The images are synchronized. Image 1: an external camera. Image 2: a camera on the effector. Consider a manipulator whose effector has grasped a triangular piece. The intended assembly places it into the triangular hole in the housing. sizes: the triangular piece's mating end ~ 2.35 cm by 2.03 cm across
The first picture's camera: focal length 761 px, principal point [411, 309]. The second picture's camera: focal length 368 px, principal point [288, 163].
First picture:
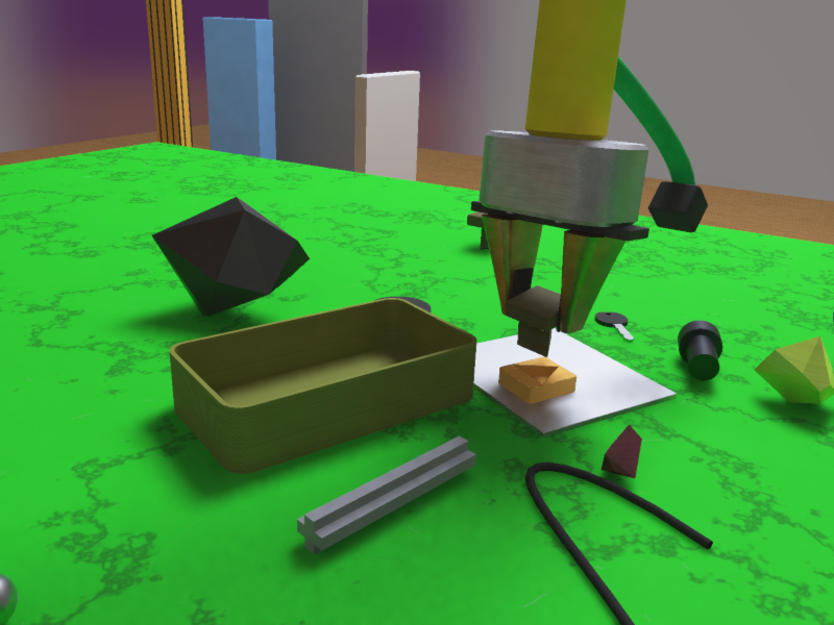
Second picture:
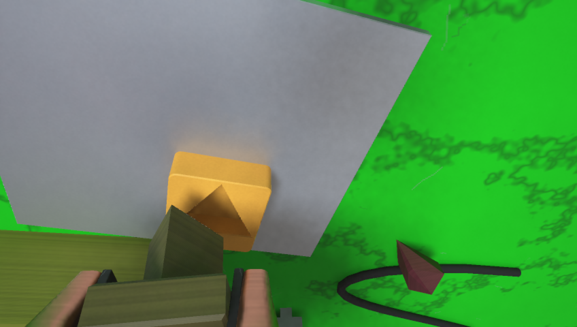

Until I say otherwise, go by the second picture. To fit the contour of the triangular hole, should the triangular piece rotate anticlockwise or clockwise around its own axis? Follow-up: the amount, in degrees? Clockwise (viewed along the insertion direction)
16° clockwise
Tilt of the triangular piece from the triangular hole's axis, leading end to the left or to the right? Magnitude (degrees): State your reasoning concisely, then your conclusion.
Leading end at [182, 226]
20 mm back along its center line: [175, 289]
If it were straight, that would be at [170, 286]
The difference has a component of 5.4 px to the right
At about 3.82 px/mm, that's 5.4 / 3.82 = 1.4 mm
Its rear end leans asin(1.4 / 20) = 4° that way, so its leading end points to the left
=> 4° left
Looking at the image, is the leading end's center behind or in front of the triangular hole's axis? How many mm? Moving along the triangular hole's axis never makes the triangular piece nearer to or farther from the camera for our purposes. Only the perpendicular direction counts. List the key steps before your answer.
The second picture: leading end at [182, 226], triangular hole at [214, 218]
The first picture: leading end at [538, 348], triangular hole at [538, 371]
Let g be the gap along the axis, d the offset away from the second picture's camera, and s the offset to the right in the second picture
s ≈ -9.7 mm
In the second picture it looks 3.4 mm out along the axis: 0.79 g + 0.62 d + 0.03 s = 3.4
In the first picture it looks 14.3 mm out along the axis: 0.91 g - 0.28 d - 0.32 s = 14.3
Solving: g = 10.2 mm, d = -7.0 mm
=> 7.0 mm in front
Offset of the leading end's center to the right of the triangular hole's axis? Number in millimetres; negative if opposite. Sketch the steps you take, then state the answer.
Leading end at [182, 226], triangular hole at [214, 218]
Gap along the axis ≈ 10.2 mm
Pushed straight in, it lands at [187, 201]
Its miss has a component of 29.3 px to the left
Scale that way ≈ 3.03 px/mm
Offset = 29.3 / 3.03 = 9.7 mm
=> -9.7
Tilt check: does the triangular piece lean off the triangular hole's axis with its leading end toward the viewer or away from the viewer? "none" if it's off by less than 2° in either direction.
toward
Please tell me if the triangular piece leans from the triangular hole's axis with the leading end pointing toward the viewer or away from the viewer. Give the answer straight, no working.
toward
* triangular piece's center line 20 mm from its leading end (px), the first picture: [540, 320]
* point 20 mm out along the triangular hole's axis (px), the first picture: [541, 341]
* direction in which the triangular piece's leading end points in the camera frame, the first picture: [0.01, 0.89, 0.46]
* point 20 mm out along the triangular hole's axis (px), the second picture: [208, 269]
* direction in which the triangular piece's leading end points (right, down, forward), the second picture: [-0.09, -0.76, 0.65]
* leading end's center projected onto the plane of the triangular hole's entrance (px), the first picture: [536, 363]
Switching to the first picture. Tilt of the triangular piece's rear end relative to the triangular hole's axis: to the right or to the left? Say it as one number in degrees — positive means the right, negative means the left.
-1
